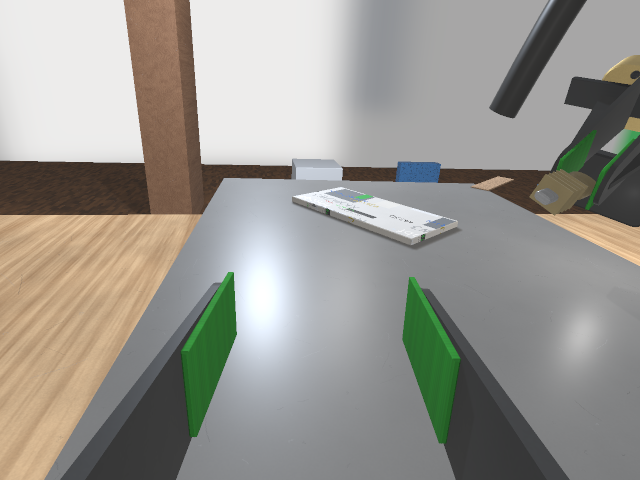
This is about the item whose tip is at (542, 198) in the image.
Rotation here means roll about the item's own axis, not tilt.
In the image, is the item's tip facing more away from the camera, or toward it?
Toward
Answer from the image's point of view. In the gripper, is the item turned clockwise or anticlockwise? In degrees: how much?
Clockwise, 14.0 deg
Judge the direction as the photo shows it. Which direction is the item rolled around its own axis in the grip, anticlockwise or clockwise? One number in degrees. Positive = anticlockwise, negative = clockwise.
-14.0
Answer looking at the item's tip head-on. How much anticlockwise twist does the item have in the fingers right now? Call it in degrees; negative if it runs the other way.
-14.0
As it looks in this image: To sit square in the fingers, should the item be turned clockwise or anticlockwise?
Anticlockwise
